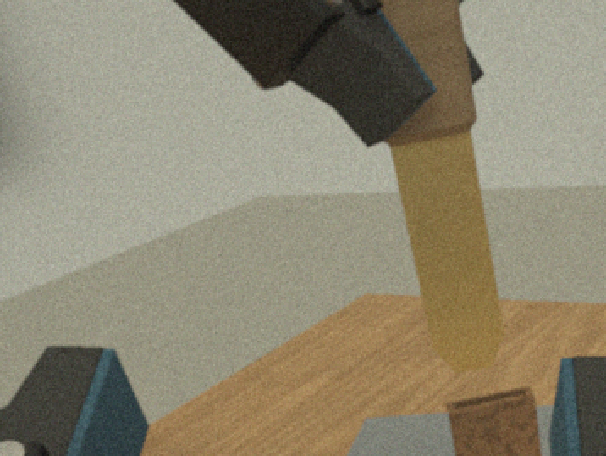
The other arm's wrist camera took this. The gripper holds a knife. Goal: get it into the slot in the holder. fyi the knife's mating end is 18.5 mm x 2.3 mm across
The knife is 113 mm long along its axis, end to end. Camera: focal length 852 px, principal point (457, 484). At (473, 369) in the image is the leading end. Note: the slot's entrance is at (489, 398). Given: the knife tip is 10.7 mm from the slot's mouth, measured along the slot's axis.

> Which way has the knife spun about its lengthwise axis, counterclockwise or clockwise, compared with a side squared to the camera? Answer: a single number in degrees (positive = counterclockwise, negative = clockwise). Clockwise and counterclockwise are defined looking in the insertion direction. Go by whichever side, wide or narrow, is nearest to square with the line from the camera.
-1
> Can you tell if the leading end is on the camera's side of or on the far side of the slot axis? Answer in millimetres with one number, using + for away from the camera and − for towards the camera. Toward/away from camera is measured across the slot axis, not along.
-4
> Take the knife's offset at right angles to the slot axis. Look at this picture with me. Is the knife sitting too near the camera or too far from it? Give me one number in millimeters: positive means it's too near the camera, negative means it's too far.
+4 mm
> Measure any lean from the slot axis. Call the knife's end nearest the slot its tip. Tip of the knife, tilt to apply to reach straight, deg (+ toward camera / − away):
-3°
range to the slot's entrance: 22.9 cm
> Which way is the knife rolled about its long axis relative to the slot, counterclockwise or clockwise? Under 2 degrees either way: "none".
clockwise
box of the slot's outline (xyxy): [453, 389, 526, 408]
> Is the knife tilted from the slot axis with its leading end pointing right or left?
right
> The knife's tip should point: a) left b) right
a
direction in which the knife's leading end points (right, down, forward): [0.19, 0.87, 0.46]
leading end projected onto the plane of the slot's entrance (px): (479, 406)
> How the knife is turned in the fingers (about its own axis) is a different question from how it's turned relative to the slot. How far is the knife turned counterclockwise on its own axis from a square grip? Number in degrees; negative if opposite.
25
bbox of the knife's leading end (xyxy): [456, 365, 491, 373]
